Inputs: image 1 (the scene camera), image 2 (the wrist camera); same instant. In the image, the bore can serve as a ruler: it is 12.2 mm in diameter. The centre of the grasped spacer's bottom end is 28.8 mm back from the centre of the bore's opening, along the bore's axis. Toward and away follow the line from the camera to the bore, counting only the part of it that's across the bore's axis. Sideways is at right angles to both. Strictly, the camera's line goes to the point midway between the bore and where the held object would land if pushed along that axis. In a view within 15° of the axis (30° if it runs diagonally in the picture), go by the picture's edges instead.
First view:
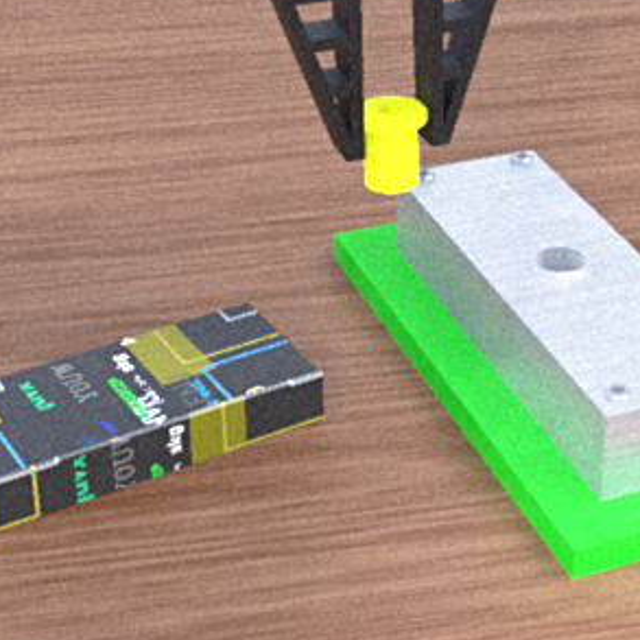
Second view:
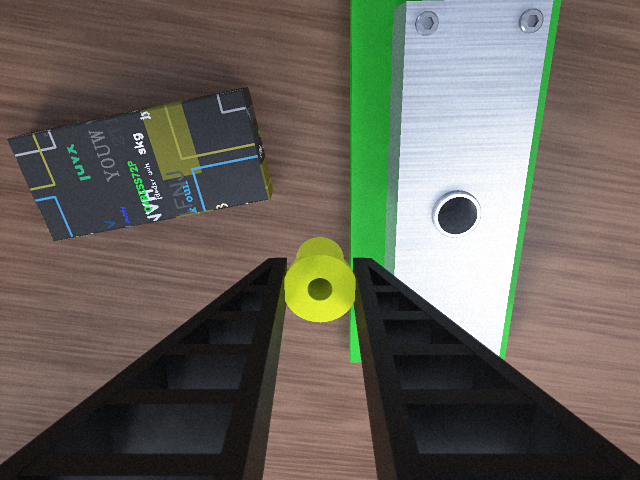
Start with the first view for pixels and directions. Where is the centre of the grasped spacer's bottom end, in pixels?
[391, 181]
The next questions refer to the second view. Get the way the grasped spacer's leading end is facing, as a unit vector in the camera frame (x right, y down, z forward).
[0.00, -0.34, 0.94]
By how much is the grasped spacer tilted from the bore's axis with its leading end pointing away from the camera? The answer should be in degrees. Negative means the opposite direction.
2
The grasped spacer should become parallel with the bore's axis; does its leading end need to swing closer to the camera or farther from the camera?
closer
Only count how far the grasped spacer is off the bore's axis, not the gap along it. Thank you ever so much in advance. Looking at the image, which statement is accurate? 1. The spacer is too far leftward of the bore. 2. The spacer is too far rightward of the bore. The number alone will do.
1
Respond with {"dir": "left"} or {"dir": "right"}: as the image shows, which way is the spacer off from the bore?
{"dir": "left"}
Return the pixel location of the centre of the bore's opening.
[457, 215]
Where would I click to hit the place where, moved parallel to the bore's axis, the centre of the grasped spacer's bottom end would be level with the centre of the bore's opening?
[318, 220]
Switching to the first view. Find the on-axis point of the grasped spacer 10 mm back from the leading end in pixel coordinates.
[390, 139]
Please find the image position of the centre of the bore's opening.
[560, 259]
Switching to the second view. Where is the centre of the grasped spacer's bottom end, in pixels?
[319, 259]
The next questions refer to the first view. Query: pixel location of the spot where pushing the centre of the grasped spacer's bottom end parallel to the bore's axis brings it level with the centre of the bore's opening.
[391, 294]
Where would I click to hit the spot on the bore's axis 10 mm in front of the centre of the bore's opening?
[562, 222]
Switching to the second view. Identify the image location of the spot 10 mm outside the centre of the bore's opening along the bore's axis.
[467, 227]
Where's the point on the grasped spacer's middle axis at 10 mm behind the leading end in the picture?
[319, 276]
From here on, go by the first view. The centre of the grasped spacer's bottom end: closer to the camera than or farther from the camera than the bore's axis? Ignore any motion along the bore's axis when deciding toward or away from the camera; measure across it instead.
closer
